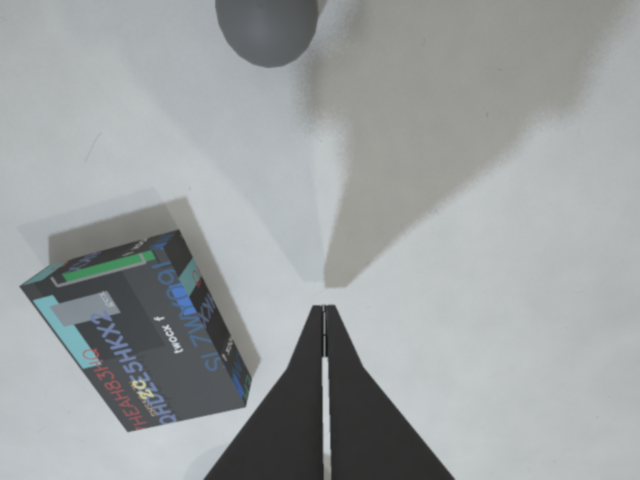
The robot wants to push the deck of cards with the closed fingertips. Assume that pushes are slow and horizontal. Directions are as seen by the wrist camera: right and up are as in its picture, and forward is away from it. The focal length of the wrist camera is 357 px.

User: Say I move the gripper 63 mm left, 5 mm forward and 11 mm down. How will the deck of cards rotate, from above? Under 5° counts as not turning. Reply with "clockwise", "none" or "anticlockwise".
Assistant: none

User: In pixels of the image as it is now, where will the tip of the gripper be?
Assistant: [180, 337]

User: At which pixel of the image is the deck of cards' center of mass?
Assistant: [151, 338]
